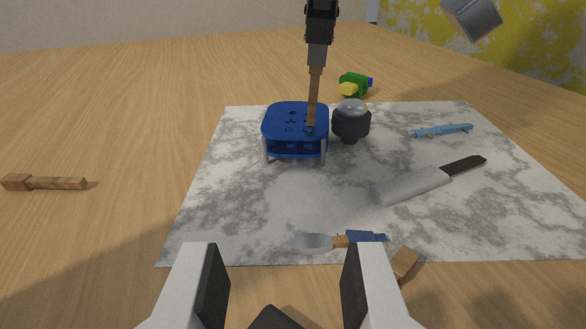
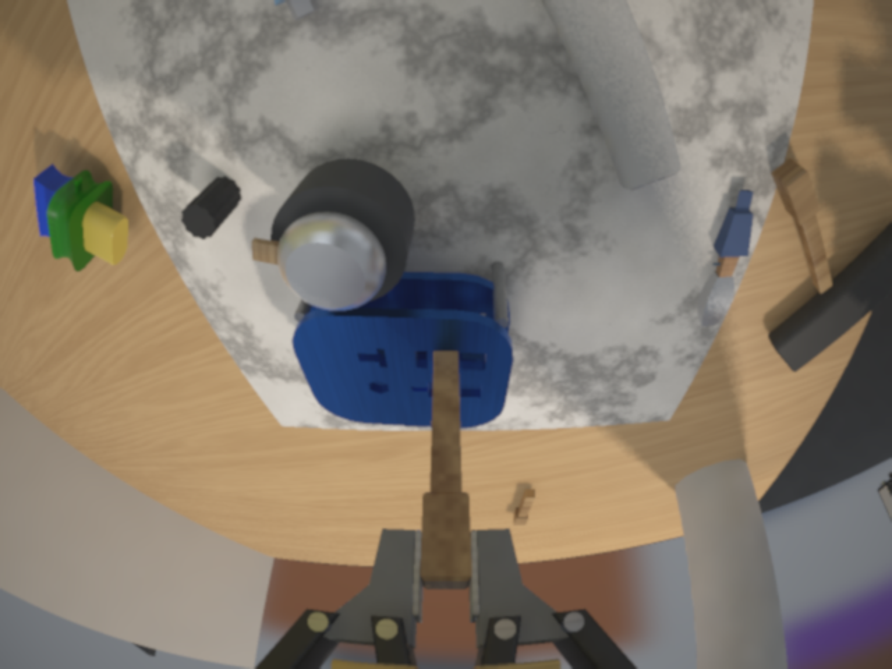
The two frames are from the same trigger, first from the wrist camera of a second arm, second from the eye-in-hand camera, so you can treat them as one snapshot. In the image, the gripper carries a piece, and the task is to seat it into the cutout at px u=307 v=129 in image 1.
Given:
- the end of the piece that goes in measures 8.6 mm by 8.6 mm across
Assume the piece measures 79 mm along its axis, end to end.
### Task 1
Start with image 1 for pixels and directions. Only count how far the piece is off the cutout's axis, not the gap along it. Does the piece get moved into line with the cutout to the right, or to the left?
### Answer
left

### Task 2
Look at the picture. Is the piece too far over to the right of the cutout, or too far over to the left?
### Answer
right

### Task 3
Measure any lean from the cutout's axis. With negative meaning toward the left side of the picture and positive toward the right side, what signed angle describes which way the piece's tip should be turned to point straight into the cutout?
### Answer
+4.7°

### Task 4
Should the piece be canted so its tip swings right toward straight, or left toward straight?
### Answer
Right

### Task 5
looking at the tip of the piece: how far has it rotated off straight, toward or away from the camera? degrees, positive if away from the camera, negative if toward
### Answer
+3.4°

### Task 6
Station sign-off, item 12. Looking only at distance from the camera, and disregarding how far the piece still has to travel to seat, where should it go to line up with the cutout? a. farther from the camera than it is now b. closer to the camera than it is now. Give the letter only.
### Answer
b

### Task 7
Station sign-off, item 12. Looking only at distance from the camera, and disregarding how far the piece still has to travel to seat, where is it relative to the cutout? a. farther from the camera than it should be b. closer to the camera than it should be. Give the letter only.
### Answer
a

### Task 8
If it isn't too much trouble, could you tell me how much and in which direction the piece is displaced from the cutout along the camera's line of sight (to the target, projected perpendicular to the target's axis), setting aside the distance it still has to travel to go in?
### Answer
9.5 mm away from the camera
